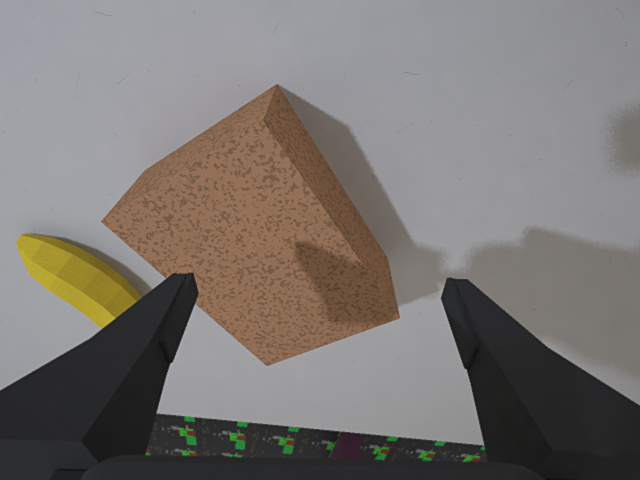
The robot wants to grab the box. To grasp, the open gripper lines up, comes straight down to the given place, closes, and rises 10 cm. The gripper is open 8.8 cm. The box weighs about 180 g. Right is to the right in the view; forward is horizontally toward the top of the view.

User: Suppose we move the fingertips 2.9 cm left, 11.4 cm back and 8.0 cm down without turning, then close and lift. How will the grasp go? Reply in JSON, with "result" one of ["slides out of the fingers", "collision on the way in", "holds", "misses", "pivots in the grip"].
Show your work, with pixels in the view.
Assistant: Open fingertips: (219, 320) and (342, 322)
Their height above the table: 2.6 cm
Way in: clear.
The fingers overlap it by 2.9 cm from their tips.
They meet a corner or a slope.
That's too steep for friction to hold.
Answer: {"result": "slides out of the fingers"}

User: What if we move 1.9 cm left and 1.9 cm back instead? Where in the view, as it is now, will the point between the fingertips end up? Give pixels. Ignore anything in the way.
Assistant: (271, 320)

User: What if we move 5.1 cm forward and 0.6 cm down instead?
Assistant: (320, 141)

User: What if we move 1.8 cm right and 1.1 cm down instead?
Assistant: (368, 265)

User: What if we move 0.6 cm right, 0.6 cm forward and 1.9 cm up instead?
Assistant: (340, 314)
